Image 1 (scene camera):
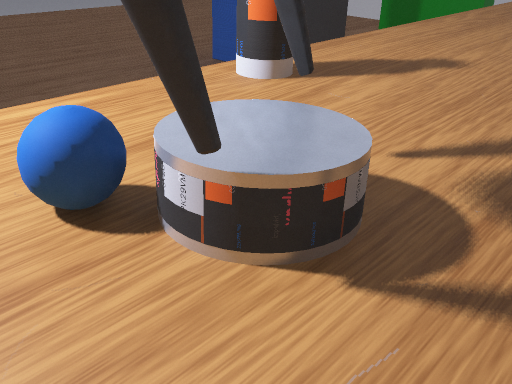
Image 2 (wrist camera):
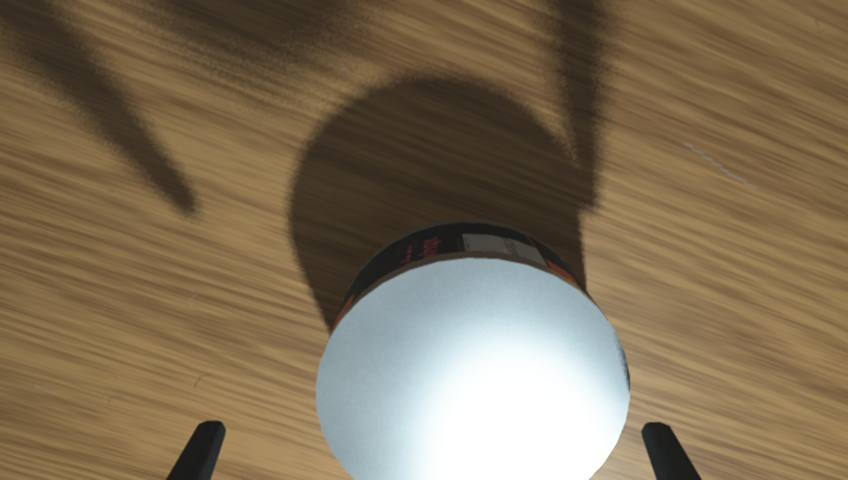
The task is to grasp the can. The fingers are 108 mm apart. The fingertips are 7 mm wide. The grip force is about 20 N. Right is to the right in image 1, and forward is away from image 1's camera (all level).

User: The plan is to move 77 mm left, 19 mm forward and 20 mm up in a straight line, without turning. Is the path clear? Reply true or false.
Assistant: true
